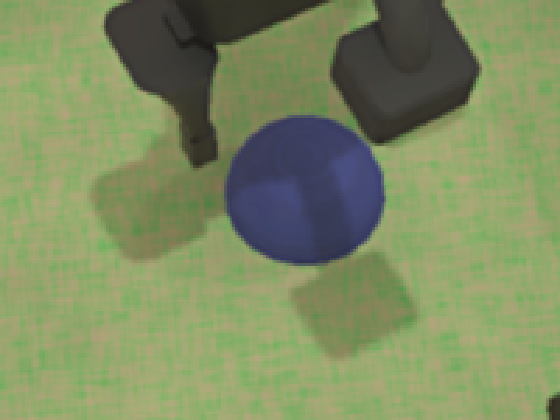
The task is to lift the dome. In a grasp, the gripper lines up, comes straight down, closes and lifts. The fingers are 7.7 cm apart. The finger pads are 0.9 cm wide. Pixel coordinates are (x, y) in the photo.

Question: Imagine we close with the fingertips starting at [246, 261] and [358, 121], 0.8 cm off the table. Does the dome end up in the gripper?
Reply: Yes
